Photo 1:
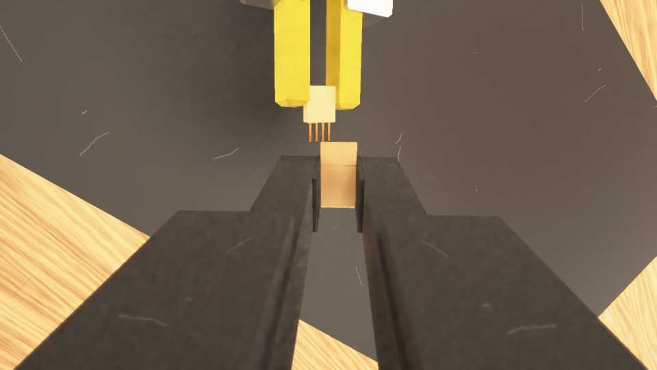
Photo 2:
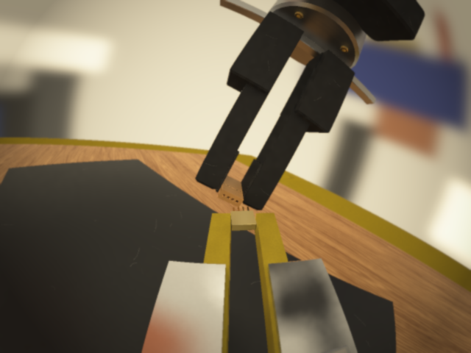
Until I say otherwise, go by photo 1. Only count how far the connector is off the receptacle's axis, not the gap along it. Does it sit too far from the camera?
Yes.

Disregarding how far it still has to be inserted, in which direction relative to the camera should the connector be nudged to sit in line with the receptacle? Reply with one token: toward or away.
toward

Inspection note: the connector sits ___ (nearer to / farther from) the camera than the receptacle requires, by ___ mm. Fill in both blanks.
Farther from, 2.3 mm

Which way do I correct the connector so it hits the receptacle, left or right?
right

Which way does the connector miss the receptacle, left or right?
left

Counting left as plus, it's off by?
7.3 mm

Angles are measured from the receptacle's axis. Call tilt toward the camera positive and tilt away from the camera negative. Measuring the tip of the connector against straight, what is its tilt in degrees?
-4°
